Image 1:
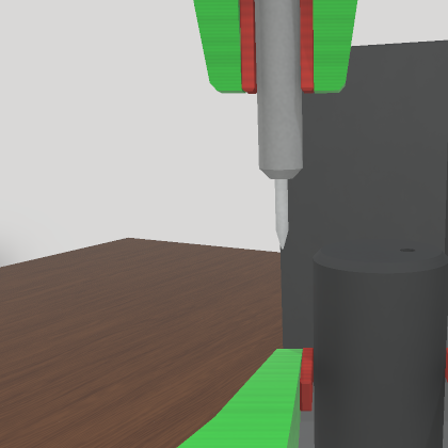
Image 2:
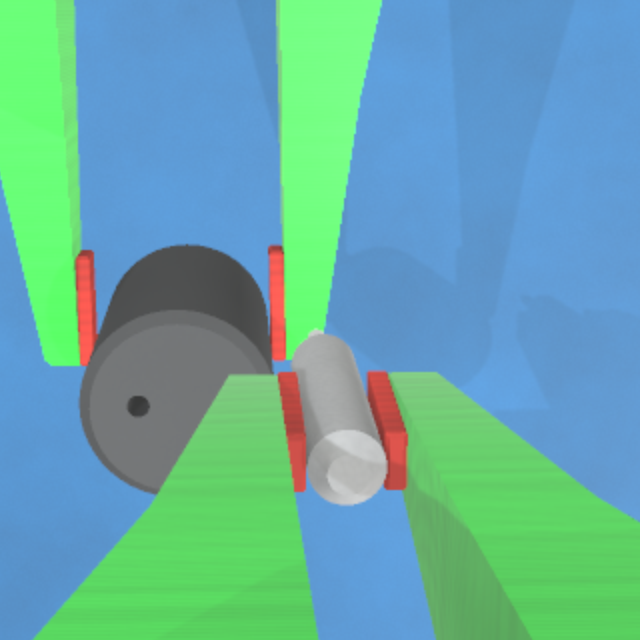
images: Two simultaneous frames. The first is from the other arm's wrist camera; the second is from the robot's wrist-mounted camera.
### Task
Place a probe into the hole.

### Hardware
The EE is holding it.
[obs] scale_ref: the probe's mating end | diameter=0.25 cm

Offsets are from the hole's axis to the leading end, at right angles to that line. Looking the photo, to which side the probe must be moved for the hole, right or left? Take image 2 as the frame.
Left
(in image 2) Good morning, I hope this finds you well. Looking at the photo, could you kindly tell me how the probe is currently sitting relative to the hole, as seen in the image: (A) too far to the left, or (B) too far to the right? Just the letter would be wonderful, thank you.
B
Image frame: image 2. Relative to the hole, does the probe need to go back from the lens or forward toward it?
Back from the lens, 13.1 mm.
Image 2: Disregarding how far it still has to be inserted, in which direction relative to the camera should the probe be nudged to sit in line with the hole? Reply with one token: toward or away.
away
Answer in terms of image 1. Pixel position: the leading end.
(282, 248)
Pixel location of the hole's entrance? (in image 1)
(407, 250)
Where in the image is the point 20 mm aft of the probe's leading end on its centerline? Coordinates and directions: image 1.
(280, 148)
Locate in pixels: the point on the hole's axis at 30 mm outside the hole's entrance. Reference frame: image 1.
(411, 110)
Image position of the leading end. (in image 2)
(314, 330)
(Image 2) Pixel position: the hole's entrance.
(138, 406)
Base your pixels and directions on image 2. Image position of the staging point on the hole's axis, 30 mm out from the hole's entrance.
(121, 487)
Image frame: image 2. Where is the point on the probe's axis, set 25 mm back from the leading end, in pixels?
(328, 386)
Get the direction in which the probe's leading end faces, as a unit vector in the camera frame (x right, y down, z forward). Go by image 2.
[-0.02, -0.19, 0.98]
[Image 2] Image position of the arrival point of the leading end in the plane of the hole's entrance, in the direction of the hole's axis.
(313, 324)
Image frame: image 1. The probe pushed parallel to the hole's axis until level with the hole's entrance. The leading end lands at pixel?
(282, 262)
